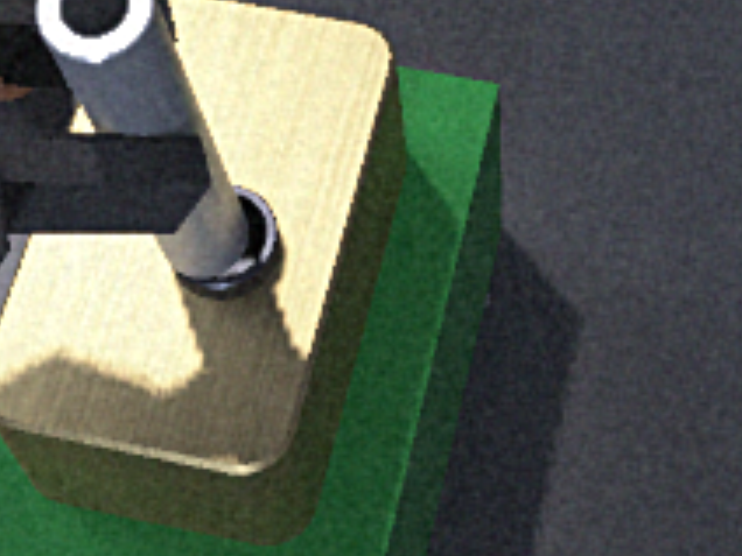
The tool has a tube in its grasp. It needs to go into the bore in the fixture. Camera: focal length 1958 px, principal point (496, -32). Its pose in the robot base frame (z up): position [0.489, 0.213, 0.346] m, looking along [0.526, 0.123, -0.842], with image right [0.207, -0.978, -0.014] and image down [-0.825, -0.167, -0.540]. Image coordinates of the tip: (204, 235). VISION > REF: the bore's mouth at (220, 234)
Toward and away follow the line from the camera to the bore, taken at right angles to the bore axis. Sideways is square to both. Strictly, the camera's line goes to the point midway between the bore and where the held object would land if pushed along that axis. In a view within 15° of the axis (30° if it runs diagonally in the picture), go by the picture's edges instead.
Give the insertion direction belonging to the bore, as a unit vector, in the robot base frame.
[0.00, 0.00, -1.00]
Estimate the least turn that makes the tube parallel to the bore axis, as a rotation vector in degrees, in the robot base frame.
[-1, 7, 0]
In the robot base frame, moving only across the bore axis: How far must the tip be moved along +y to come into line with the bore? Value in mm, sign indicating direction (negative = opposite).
-2
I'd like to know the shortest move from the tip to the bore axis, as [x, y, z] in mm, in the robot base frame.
[1.0, -2.0, 0.0]
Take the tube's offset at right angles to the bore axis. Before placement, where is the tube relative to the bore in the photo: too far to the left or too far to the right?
It's too far to the left.
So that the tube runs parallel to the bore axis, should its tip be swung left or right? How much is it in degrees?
2° left
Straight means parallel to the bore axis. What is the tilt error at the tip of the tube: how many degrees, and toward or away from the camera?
6° away from the camera
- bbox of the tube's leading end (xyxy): [160, 193, 248, 278]
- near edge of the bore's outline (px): (233, 274)
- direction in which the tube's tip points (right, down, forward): [0.02, 0.44, 0.90]
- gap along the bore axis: 1 mm
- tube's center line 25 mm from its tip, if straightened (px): (177, 153)
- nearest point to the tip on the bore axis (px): (220, 231)
